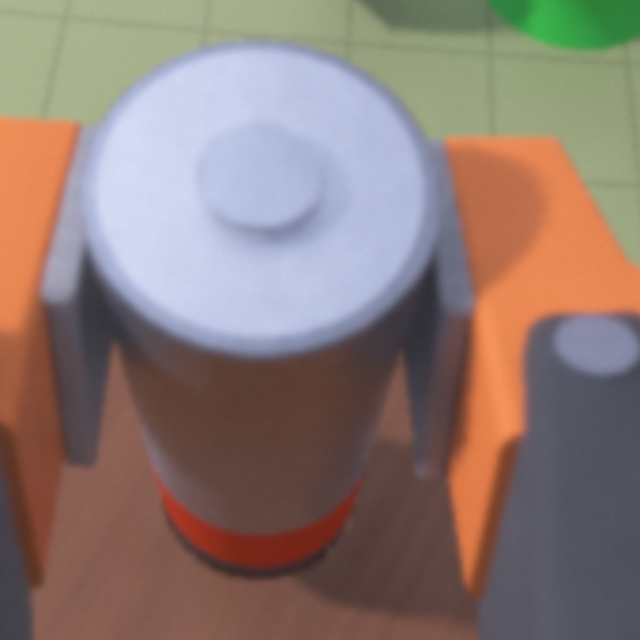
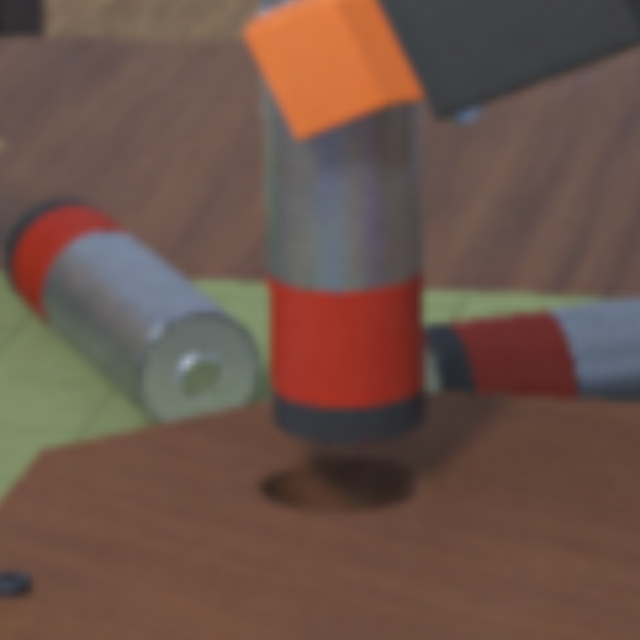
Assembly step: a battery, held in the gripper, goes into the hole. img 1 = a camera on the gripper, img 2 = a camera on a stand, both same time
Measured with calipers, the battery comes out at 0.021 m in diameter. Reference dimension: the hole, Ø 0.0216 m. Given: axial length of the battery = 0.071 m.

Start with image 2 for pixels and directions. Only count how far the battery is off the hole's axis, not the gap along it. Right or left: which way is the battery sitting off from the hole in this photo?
right

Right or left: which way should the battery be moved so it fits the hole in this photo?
left

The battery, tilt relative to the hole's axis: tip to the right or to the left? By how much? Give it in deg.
0°
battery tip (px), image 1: [258, 483]
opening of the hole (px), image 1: [259, 491]
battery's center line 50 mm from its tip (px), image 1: [258, 315]
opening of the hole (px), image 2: [340, 483]
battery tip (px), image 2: [349, 420]
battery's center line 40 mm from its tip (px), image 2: [342, 141]
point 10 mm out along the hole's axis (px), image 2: [338, 415]
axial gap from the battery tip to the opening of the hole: 0.0094 m
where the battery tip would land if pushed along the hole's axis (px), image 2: [350, 484]
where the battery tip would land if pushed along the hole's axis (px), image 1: [258, 502]
